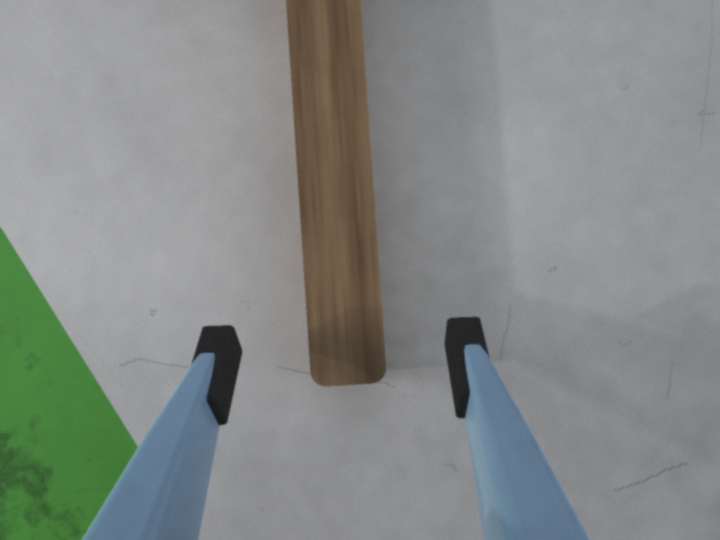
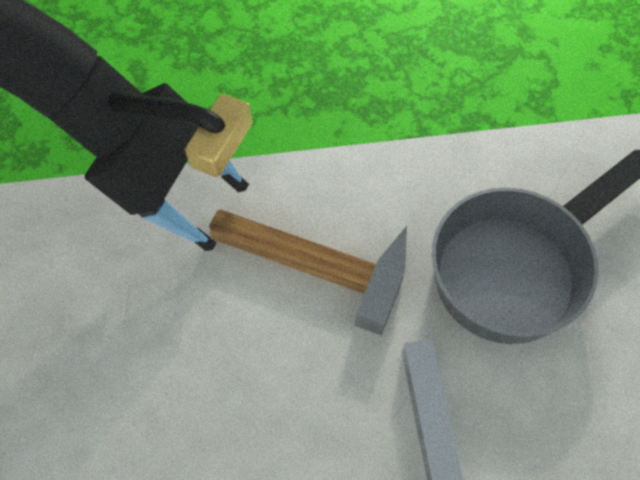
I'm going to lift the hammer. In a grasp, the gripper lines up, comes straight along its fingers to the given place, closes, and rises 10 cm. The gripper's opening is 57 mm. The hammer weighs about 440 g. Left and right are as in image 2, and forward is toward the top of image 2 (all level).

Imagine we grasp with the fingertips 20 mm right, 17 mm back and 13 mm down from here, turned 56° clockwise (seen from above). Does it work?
No
